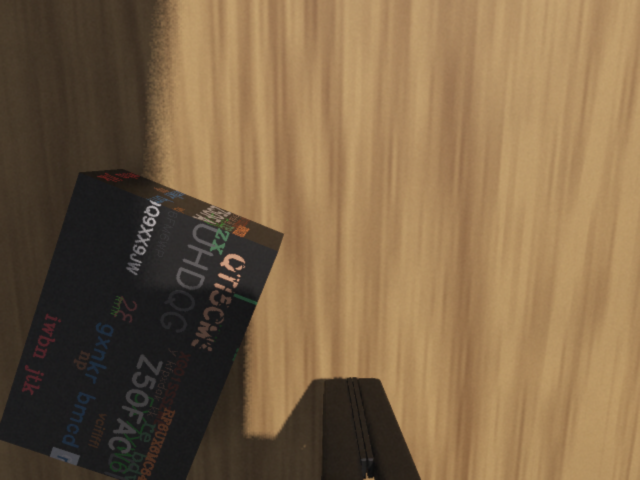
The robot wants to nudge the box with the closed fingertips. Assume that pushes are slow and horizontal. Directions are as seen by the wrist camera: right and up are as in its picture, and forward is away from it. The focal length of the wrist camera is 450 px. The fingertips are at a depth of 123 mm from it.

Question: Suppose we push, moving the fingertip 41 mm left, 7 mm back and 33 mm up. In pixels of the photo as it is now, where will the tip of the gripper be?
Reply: [194, 265]

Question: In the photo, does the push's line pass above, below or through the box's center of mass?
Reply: Above it

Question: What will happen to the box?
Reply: It slides, and turns counterclockwise by about 35° (seen from above).
